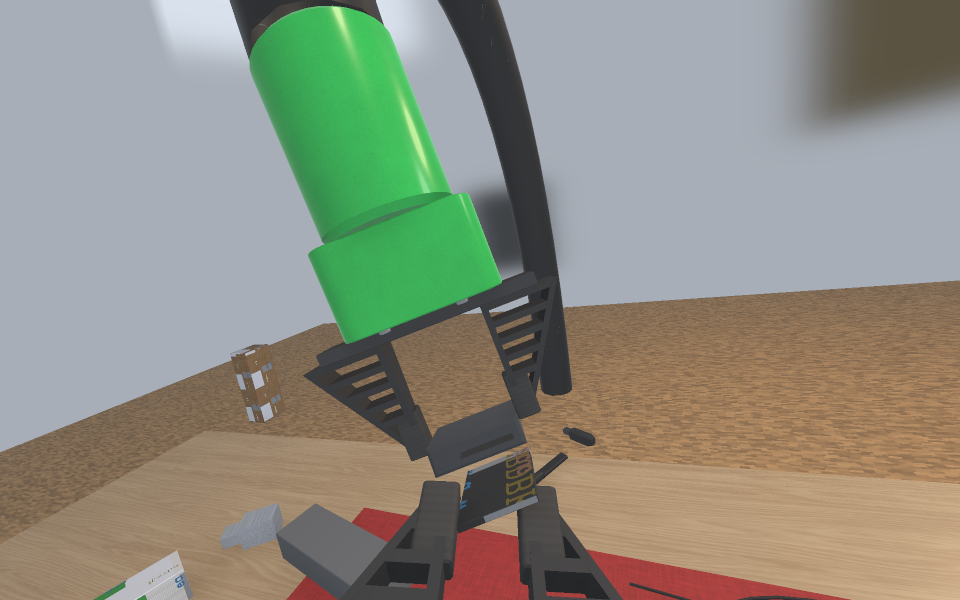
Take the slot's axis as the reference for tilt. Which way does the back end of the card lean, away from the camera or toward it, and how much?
Away from the camera, 4 degrees.
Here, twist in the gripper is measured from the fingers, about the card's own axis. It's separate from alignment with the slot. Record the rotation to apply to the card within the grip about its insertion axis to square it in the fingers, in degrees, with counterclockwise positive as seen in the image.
-25°
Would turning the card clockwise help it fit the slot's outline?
Yes.
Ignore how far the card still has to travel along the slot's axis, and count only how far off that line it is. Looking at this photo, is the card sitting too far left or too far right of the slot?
It's sitting too far right.
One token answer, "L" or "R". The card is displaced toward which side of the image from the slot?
R
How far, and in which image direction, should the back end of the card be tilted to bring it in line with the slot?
2° to the right
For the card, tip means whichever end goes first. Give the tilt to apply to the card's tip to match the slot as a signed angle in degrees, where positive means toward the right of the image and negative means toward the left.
-2°
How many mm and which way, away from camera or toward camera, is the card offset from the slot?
1 mm toward the camera.
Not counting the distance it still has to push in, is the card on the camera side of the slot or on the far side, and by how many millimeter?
On the camera side, 1 mm.
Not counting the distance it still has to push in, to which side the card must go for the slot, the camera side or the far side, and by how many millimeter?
To the far side, 1 mm.
